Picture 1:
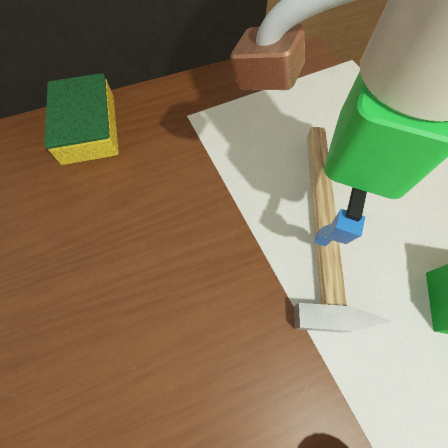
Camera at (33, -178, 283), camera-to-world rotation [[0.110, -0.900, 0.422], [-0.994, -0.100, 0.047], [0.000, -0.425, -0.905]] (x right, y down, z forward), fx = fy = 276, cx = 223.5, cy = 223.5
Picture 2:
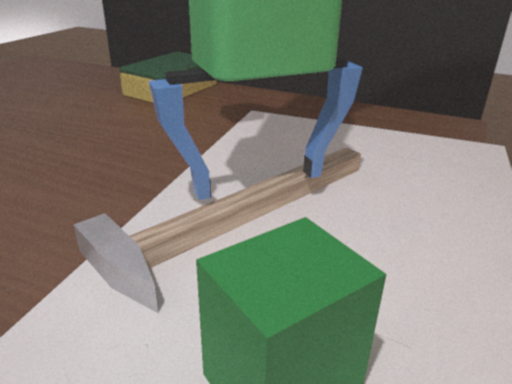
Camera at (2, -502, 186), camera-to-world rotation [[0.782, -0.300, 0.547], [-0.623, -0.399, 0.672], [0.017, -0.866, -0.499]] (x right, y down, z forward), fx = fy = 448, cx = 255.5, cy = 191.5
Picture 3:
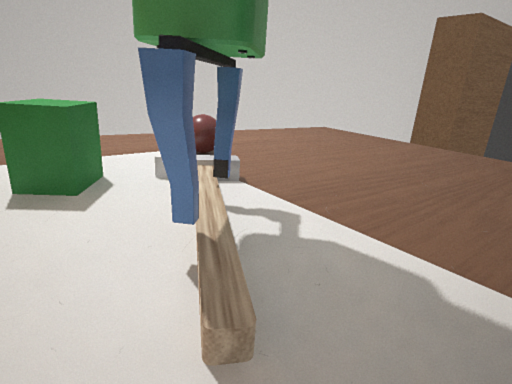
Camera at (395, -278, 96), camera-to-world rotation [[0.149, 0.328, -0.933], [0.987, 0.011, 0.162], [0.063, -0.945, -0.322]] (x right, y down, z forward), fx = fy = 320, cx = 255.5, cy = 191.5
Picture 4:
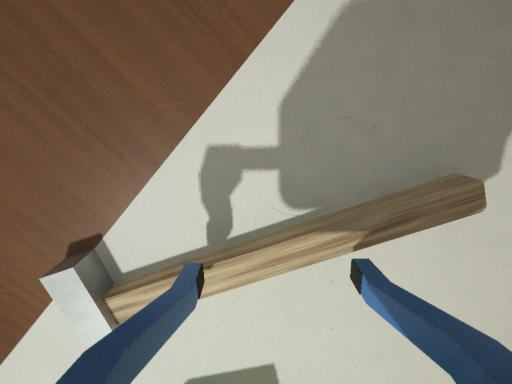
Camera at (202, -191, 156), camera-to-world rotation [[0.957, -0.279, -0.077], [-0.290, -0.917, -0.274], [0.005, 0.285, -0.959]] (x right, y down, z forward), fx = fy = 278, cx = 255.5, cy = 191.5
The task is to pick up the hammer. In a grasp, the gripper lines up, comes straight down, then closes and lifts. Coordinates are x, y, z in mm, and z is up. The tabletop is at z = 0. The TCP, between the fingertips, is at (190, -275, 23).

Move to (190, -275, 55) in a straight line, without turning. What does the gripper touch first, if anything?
Nothing
